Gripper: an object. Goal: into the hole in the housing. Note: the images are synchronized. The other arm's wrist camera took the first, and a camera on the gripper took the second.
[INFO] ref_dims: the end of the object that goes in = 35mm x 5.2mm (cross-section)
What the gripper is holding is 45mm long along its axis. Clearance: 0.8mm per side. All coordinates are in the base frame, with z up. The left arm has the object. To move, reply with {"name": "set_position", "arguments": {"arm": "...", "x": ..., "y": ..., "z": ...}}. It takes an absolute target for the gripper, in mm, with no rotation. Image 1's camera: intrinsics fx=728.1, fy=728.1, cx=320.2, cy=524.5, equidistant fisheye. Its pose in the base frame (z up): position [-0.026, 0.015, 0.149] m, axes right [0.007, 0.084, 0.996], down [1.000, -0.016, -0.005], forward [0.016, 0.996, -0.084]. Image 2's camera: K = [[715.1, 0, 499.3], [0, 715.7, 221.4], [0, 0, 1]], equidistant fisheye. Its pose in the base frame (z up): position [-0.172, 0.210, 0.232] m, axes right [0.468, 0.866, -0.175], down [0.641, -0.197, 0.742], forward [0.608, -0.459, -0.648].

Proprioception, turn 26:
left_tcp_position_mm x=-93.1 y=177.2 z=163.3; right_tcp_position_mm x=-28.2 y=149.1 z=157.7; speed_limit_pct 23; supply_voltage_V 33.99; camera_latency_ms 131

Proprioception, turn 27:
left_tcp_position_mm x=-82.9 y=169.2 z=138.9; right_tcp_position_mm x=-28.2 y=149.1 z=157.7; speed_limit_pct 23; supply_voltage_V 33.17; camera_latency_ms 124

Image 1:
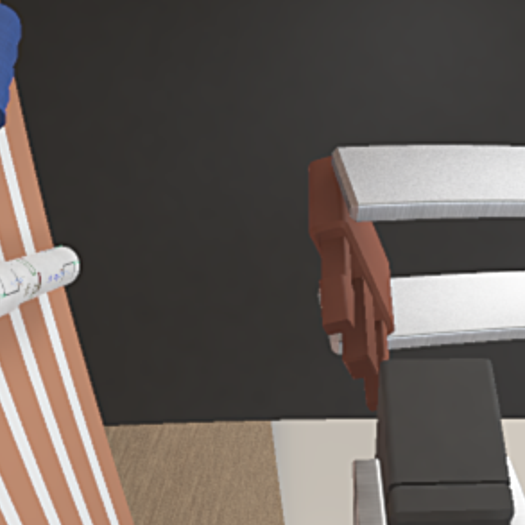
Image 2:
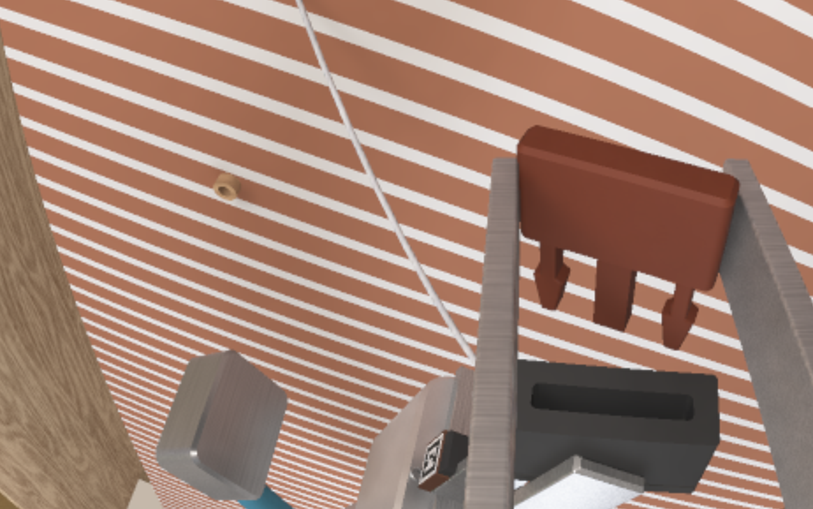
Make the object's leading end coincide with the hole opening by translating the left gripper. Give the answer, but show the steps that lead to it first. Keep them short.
Now at x=-82.9 y=169.2 z=138.9
Move by x=14.4 y=-4.1 z=12.1
x: -82.9 + 14.4 = -68.5
y: 169.2 - 4.1 = 165.1
z: 138.9 + 12.1 = 151.0
Answer: {"name": "set_position", "arguments": {"arm": "left", "x": -68.5, "y": 165.1, "z": 151.0}}
